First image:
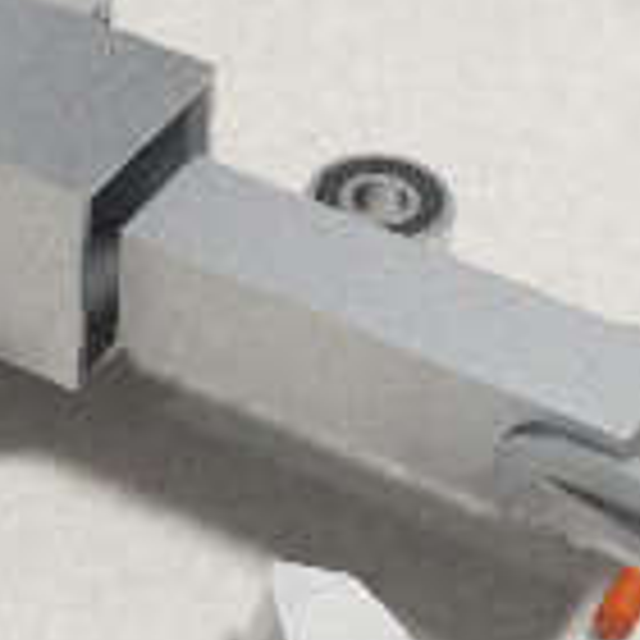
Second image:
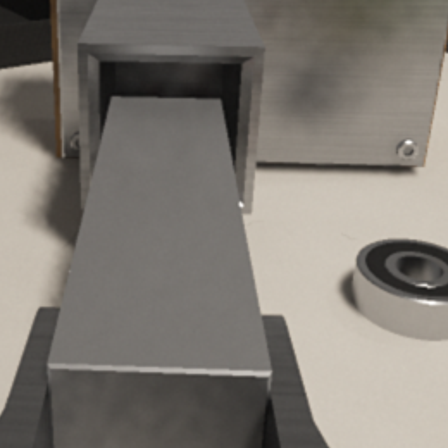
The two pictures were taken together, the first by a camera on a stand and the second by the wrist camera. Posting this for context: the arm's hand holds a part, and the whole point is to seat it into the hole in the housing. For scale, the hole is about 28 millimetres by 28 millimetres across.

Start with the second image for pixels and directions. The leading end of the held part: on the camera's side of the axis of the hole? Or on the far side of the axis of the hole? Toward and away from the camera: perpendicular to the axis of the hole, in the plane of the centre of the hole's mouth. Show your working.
The second image: leading end at (164, 147), hole at (168, 132)
The first image: leading end at (155, 248), hole at (147, 228)
Let g be the gap along the axis, d the offset away from the second image's camera, and s the offset to the right in the second image
s ≈ -0.7 mm
In the second image it looks 3.0 mm out along the axis: 0.36 g + 0.93 d + 0.01 s = 3.0
In the first image it looks 2.3 mm out along the axis: 0.92 g + 0.27 d + 0.28 s = 2.3
Solving: g = 2.0 mm, d = 2.5 mm
=> Far side
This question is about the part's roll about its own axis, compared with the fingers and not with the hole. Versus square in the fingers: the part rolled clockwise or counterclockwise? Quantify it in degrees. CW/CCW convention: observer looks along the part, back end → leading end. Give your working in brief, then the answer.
Across its leading end, its midline runs from (112, 146) to (217, 148)
Square in the fingers, that would run from (112, 146) to (217, 148)
So it's rolled about 0°
=> 0 degrees
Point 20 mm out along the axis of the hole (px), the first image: (267, 277)
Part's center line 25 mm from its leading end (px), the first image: (307, 311)
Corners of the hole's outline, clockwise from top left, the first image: (97, 203), (201, 101), (194, 251), (93, 355)
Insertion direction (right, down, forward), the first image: [-0.86, -0.32, 0.40]
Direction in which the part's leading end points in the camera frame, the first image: [-0.86, -0.32, 0.40]
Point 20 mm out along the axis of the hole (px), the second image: (167, 174)
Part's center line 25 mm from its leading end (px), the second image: (163, 204)
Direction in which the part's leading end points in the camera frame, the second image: [0.04, -0.39, 0.92]
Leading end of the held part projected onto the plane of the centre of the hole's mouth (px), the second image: (164, 143)
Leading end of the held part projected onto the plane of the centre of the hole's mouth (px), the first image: (144, 243)
